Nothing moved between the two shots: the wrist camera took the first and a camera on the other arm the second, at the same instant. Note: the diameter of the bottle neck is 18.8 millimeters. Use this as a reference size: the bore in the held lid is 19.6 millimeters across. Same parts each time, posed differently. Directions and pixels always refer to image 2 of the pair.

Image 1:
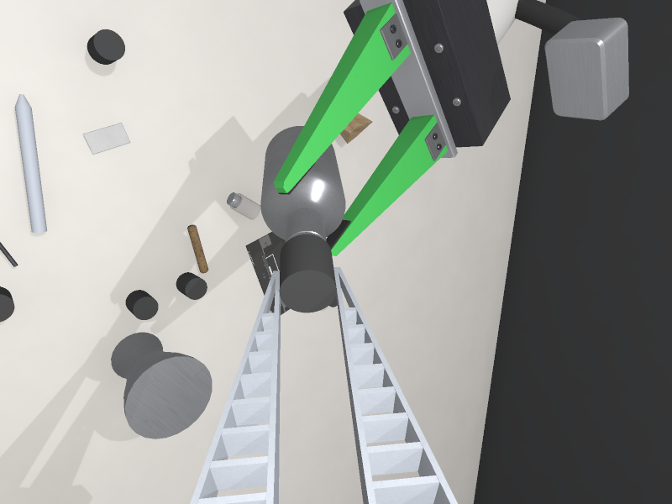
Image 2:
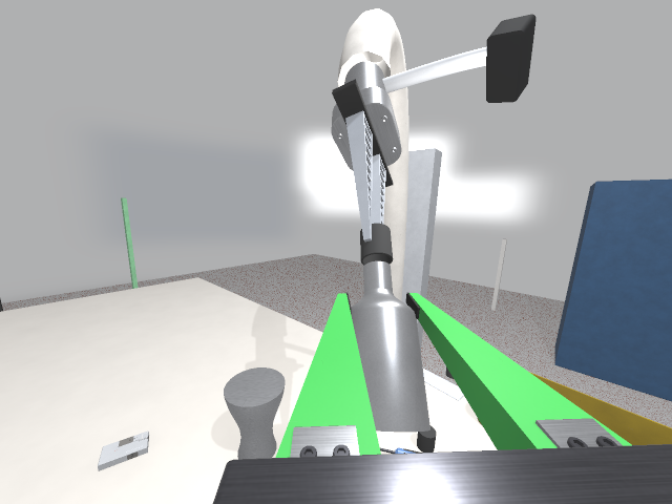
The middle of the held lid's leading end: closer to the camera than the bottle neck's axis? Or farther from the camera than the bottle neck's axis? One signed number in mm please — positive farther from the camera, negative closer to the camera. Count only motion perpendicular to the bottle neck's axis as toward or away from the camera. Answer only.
0
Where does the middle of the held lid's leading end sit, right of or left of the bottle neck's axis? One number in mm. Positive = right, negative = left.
0
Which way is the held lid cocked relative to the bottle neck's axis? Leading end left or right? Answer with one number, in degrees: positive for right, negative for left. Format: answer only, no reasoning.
0
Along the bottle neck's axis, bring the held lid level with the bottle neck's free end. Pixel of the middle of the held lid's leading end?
(377, 267)

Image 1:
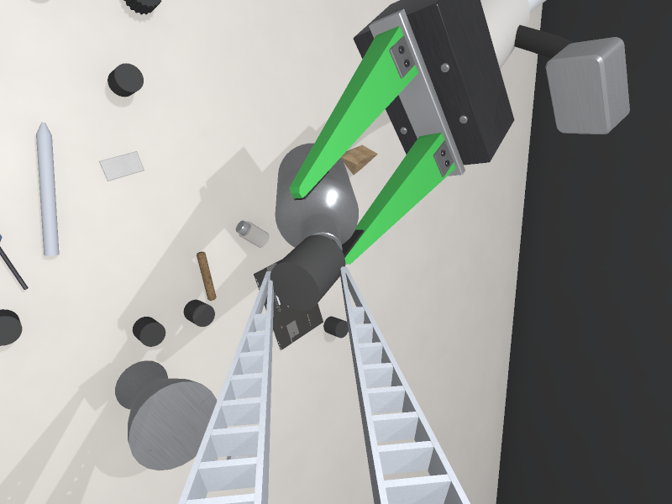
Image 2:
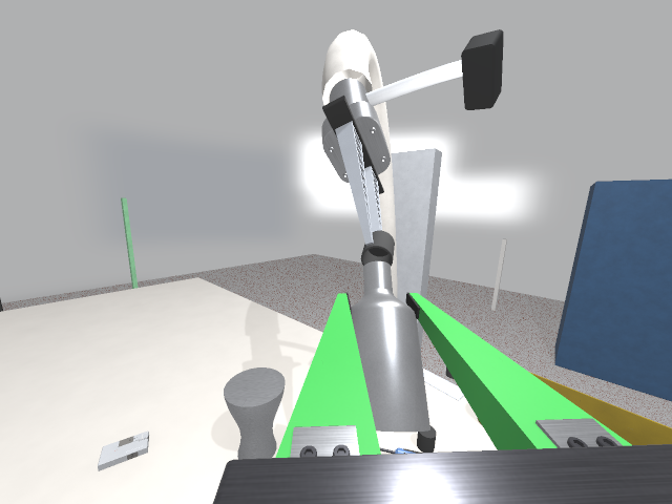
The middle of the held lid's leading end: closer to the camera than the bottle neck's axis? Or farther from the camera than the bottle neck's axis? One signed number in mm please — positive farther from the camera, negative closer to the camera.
0
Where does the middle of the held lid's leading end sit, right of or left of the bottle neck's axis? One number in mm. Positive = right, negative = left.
0
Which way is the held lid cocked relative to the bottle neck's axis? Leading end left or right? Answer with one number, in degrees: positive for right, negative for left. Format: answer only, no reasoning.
-8
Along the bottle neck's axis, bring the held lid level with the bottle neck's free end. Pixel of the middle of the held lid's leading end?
(377, 267)

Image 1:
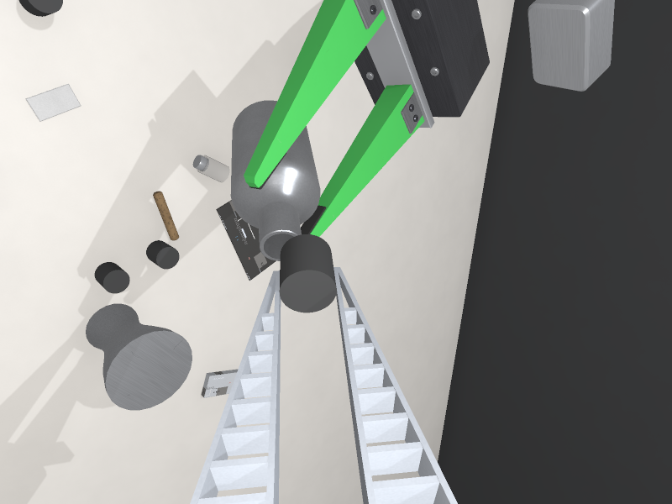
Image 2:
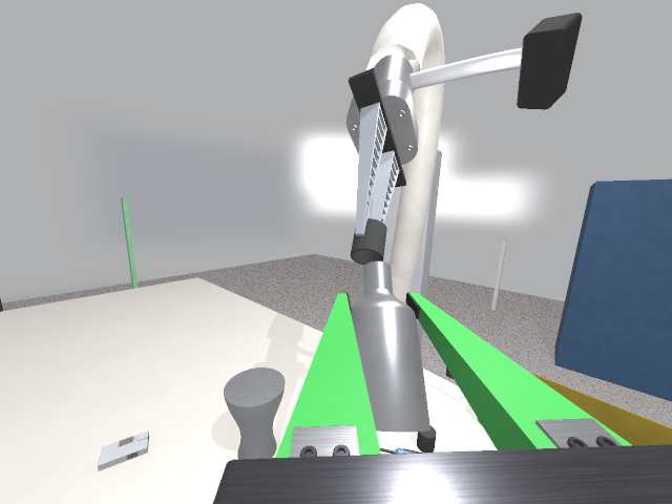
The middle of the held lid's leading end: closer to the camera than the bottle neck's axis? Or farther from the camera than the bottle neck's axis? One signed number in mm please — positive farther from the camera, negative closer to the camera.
-9
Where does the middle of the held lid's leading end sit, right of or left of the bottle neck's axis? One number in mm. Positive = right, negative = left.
-7
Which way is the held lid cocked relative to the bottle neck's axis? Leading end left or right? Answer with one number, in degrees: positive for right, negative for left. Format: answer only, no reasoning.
-9
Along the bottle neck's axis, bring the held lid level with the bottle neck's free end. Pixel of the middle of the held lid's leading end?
(366, 261)
